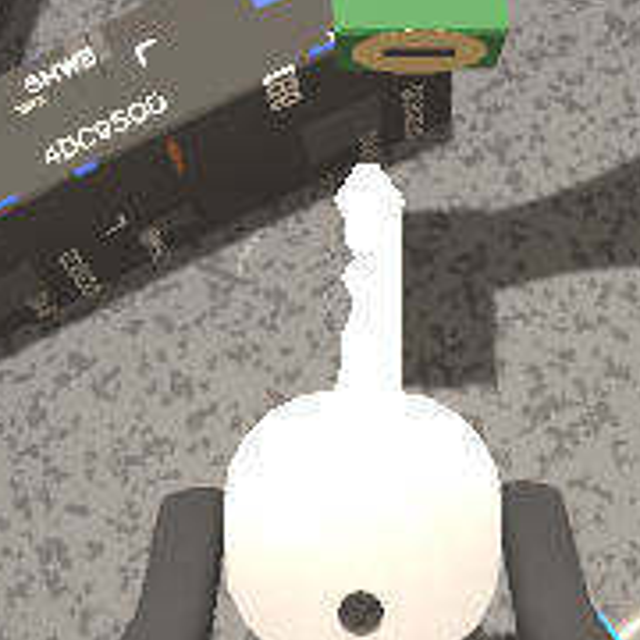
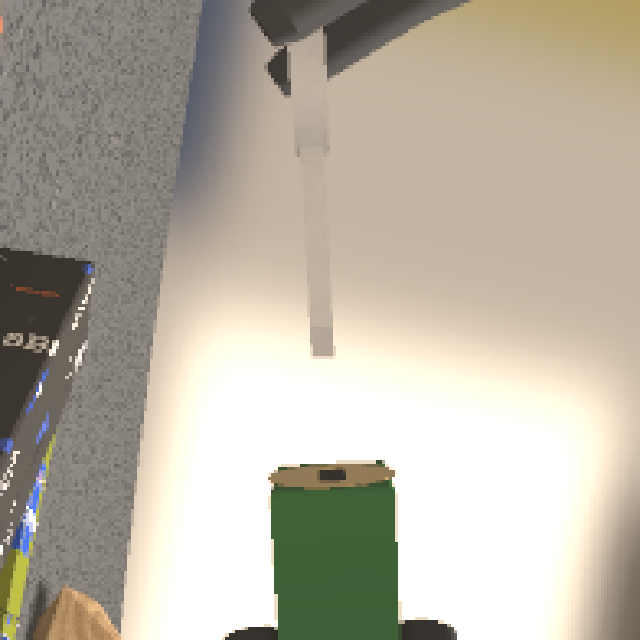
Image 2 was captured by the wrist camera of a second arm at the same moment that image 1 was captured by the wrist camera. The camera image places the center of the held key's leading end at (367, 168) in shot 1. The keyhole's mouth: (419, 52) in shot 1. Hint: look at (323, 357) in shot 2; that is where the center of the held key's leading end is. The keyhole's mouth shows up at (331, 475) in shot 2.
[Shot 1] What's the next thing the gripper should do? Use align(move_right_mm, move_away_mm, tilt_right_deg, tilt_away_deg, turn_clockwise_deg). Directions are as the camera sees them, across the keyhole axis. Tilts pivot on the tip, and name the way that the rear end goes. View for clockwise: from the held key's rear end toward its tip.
align(4.9, -0.2, 2, 0, 0)
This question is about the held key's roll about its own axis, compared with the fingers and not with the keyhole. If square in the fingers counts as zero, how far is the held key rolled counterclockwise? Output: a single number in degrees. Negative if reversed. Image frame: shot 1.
0
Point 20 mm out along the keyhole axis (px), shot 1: (426, 268)
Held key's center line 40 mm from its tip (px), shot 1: (360, 620)
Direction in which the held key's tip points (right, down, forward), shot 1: [0.02, -1.00, -0.03]
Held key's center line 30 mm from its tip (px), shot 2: (307, 52)
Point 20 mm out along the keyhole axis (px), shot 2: (322, 261)
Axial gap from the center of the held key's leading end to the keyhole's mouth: 11 mm
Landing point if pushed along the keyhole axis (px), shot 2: (328, 466)
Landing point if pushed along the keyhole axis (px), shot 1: (364, 54)
